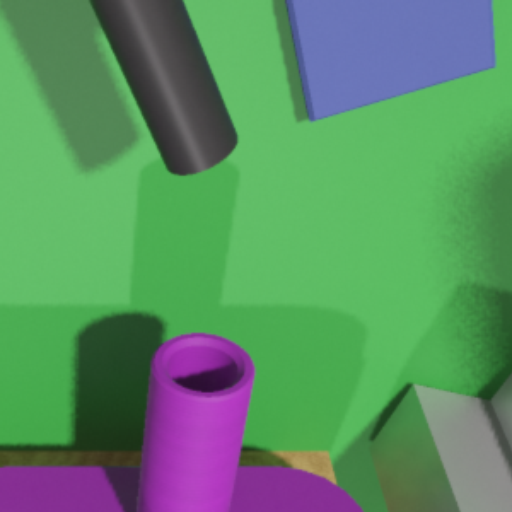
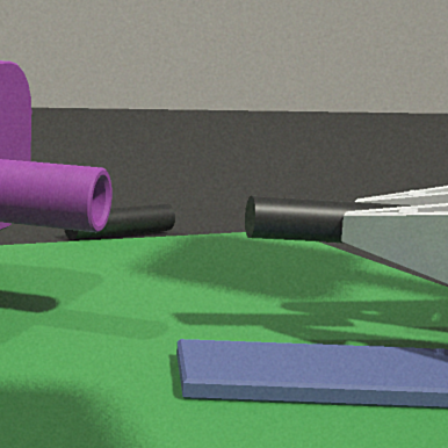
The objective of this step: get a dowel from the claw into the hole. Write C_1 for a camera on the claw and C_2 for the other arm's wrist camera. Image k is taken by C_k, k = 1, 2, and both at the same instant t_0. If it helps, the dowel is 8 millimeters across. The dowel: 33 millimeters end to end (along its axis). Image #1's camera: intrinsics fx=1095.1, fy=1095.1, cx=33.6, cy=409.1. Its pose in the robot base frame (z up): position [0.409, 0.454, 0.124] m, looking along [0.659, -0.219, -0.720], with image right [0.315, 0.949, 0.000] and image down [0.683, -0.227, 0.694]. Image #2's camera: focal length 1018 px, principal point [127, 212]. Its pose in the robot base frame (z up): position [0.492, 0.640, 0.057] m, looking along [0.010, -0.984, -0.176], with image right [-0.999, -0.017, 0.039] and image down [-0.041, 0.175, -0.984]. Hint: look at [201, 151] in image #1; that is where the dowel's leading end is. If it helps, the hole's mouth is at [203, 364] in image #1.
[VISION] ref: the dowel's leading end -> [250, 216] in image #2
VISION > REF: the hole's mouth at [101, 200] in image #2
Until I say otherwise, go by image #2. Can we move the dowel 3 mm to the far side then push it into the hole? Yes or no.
No. That move goes the wrong way. Swing the dowel's back end 2° toward the bottom of the picture and 26° to the near side, pivoting on its tip. Shift the dowel 3 mm to the near side. Then slide it straight in.
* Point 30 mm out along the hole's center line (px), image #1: [234, 145]
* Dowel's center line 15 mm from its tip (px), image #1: [146, 24]
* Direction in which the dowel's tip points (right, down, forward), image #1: [0.44, 0.67, 0.59]
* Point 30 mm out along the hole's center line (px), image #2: [253, 215]
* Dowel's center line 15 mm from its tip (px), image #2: [326, 221]
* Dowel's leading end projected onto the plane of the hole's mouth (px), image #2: [106, 202]
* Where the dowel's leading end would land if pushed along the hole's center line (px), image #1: [176, 358]
